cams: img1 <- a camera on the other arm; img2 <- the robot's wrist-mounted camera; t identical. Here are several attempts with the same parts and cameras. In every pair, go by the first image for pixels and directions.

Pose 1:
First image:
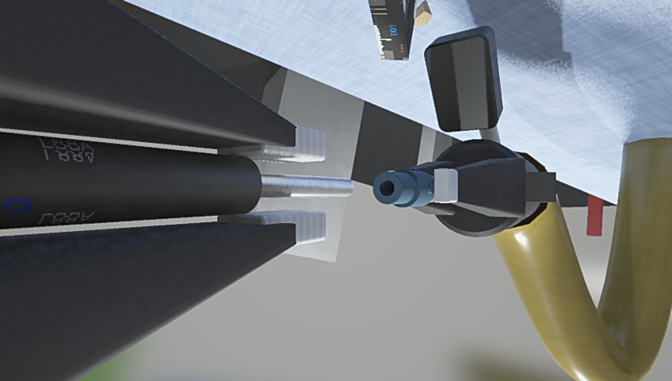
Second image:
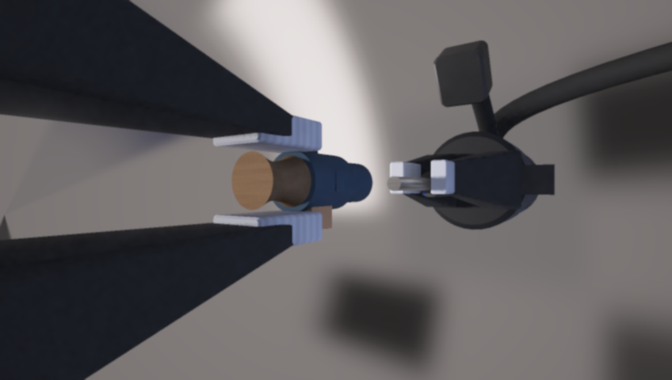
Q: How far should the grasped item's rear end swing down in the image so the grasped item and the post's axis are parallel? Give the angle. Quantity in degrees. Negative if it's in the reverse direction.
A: 0
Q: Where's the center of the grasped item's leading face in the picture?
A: (386, 188)
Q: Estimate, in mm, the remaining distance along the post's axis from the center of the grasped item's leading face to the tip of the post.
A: 30 mm

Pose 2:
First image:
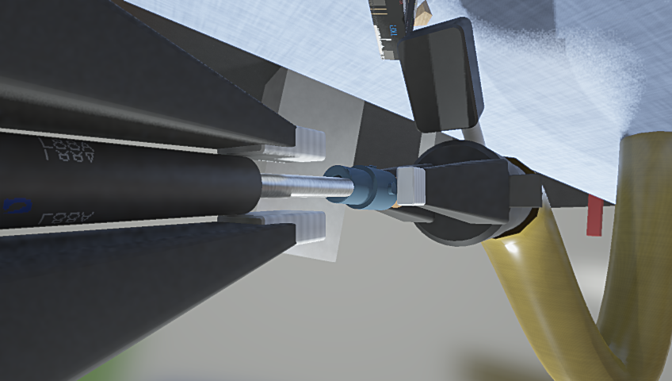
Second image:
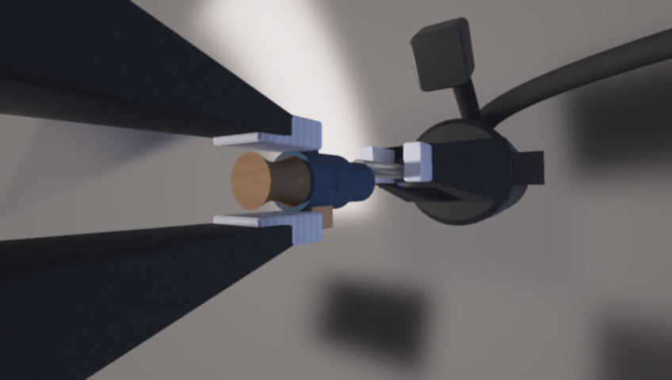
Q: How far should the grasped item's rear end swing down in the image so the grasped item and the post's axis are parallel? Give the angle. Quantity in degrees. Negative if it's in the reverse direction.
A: -3
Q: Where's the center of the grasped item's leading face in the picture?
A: (336, 184)
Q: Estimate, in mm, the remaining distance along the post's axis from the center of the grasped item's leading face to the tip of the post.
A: 2 mm

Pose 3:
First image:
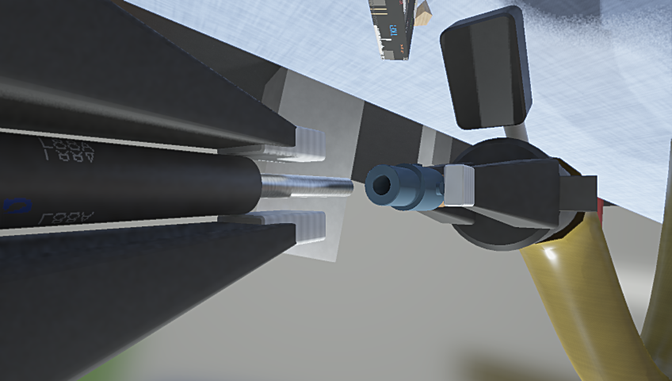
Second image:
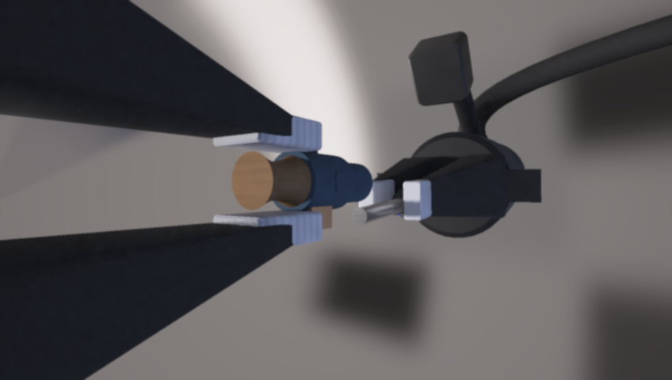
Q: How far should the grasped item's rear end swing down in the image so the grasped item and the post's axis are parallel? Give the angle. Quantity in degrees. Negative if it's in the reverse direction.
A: -2
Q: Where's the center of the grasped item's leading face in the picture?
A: (381, 184)
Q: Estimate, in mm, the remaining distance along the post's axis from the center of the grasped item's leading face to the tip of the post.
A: 3 mm

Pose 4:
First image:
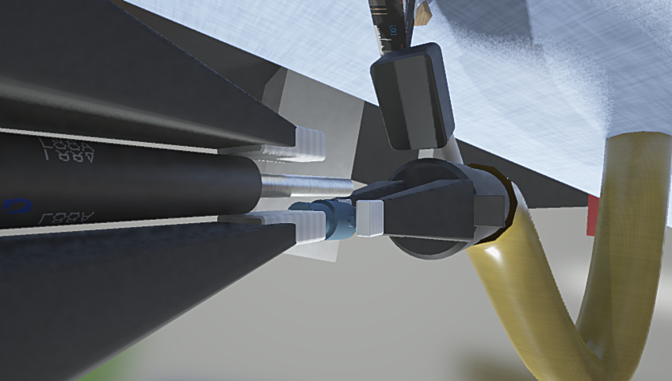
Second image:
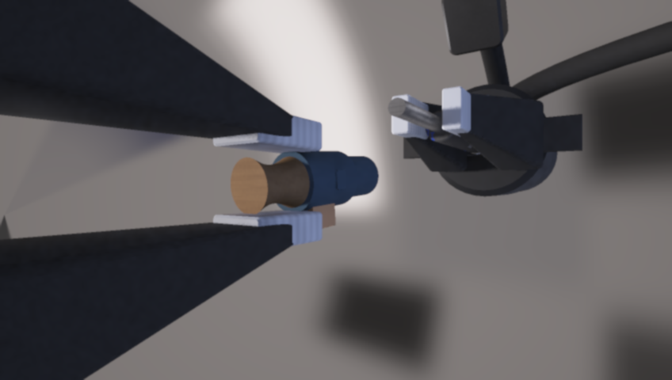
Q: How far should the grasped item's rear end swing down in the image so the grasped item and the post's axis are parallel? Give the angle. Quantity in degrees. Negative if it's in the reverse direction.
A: -4
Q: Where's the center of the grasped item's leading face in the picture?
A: (298, 219)
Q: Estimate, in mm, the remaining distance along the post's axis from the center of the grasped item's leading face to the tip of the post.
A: 2 mm

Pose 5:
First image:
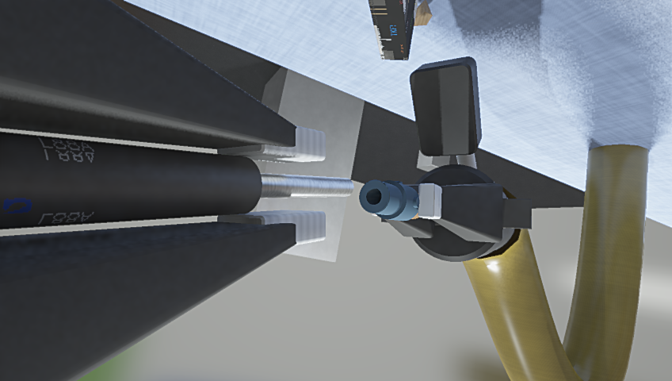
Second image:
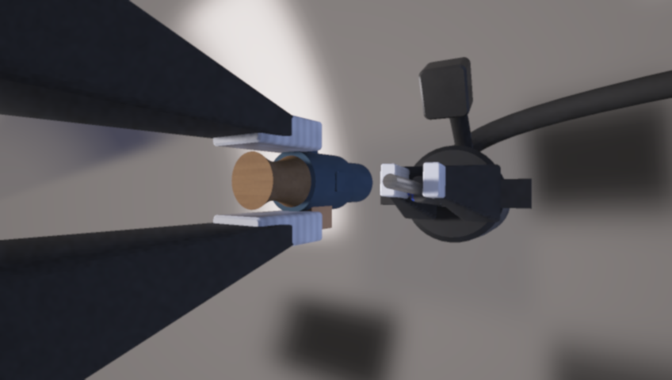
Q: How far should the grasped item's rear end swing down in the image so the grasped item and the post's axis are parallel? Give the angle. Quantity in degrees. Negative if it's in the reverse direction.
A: -6
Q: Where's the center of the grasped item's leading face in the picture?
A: (373, 196)
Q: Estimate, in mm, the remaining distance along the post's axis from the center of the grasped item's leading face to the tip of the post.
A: 24 mm

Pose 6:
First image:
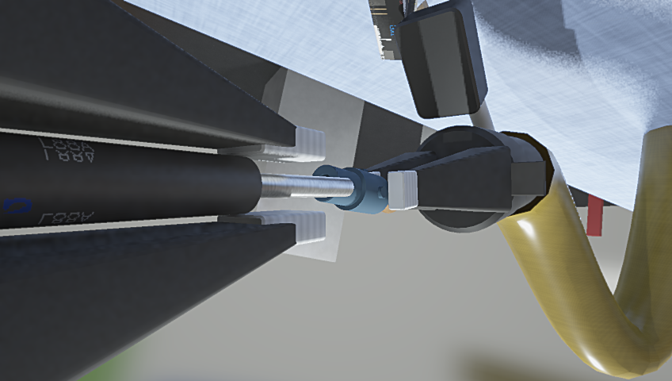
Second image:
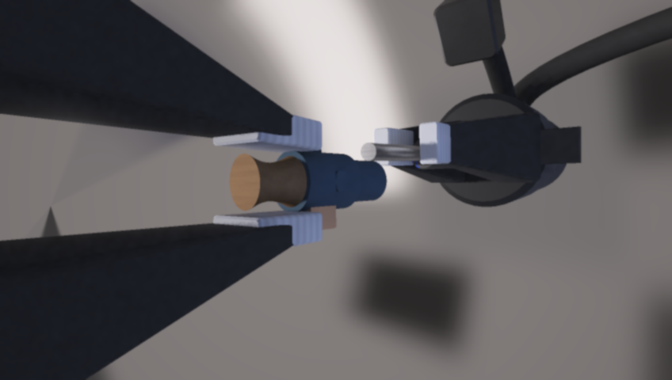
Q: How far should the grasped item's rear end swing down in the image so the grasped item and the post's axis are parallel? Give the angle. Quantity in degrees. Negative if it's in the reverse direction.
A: -7
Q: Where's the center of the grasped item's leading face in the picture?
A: (323, 183)
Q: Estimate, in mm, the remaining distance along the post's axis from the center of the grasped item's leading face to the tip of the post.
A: 1 mm
